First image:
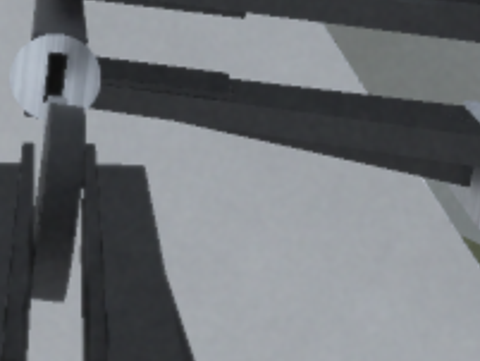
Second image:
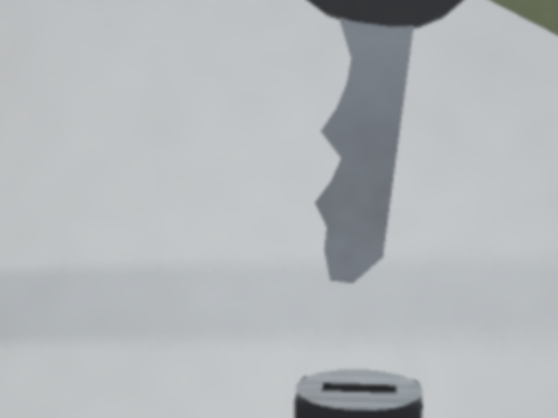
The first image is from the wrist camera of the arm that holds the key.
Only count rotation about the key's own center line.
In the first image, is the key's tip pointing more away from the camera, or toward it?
Away
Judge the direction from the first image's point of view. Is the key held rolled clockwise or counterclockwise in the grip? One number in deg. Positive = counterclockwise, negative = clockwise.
-6
